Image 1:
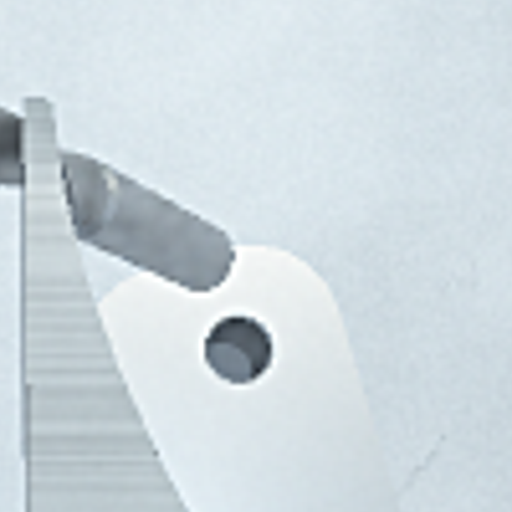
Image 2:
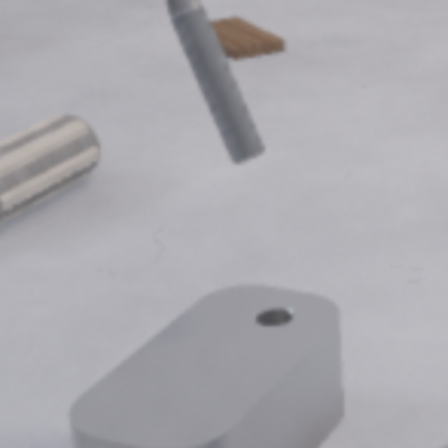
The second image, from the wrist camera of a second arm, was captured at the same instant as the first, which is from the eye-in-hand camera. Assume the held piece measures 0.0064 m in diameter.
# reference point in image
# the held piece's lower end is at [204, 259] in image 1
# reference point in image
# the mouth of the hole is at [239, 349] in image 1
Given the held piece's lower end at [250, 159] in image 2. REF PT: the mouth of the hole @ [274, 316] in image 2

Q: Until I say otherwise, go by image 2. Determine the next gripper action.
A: Tilt the held piece's top 19° right and 19° toward the camera, pivoting on its bottom. Move the held piece 2 mm right and 7 mm toward the camera. Then push it straight in.
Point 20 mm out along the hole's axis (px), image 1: [264, 313]
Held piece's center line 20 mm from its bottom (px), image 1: [121, 217]
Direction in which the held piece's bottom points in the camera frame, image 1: [0.44, 0.25, 0.86]
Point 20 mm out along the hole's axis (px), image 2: [266, 217]
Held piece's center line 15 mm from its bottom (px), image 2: [216, 81]
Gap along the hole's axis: 28 mm
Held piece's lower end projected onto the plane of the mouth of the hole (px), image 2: [261, 299]
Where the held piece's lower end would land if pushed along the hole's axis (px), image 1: [176, 316]

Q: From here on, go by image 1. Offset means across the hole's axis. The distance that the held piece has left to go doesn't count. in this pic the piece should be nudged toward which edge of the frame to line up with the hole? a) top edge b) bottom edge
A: b

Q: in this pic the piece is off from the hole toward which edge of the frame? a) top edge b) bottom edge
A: a
